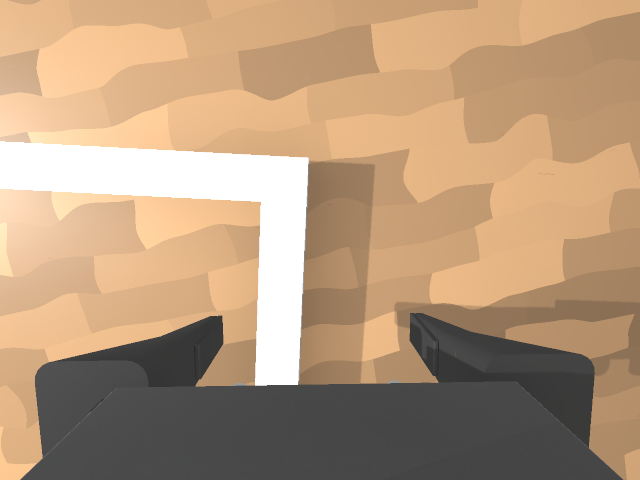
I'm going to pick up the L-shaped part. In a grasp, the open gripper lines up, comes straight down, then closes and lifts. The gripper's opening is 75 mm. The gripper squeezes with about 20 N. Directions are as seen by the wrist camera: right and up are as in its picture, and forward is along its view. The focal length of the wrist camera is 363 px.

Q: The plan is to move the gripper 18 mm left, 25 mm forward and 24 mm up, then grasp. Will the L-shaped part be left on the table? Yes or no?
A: Yes

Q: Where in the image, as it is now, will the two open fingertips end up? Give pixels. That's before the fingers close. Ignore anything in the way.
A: (199, 264) and (358, 262)

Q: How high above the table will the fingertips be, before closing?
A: 30 mm

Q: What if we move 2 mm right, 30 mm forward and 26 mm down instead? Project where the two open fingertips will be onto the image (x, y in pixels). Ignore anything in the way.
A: (243, 368) and (398, 365)

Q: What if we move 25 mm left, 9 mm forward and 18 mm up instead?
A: (169, 281) and (345, 278)

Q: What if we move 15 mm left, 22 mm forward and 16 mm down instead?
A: (203, 352) and (365, 350)
